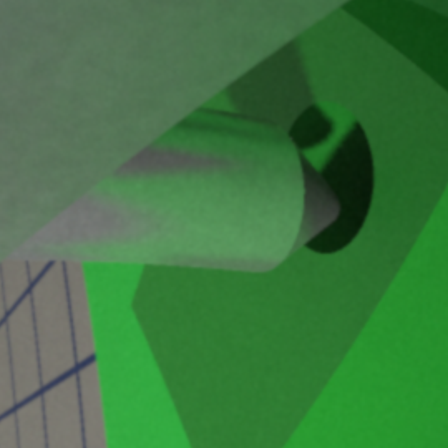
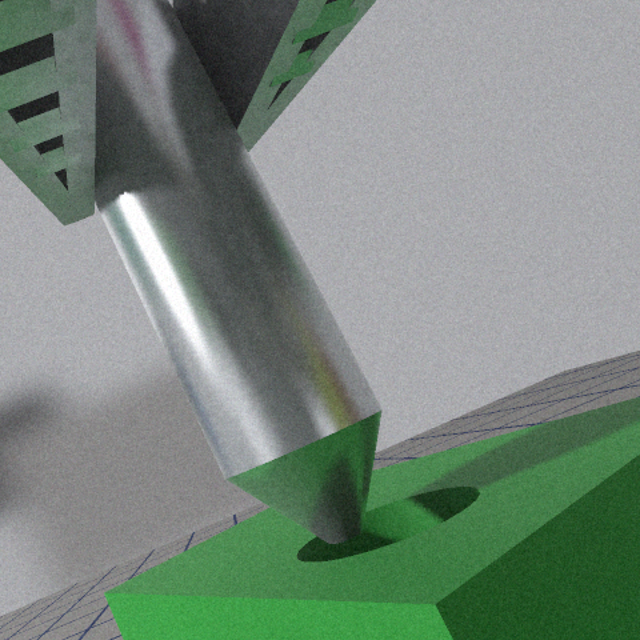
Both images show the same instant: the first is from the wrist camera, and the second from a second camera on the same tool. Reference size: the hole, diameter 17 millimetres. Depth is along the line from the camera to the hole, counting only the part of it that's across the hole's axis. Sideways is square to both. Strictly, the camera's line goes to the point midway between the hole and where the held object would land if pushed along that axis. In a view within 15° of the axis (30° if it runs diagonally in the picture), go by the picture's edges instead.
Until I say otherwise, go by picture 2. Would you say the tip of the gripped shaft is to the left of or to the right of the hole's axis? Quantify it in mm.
3.5 mm left
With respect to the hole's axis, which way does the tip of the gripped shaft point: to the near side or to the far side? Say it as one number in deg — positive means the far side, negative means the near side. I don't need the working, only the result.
0
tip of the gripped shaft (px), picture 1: (329, 206)
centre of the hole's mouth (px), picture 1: (323, 177)
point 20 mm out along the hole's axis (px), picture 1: (161, 151)
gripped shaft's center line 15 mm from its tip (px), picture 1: (212, 188)
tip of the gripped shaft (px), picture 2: (345, 536)
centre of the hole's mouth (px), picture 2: (381, 523)
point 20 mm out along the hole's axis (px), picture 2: (287, 336)
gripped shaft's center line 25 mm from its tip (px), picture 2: (231, 306)
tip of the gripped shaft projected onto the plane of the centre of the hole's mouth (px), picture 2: (346, 538)
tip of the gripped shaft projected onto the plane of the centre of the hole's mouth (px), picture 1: (330, 206)
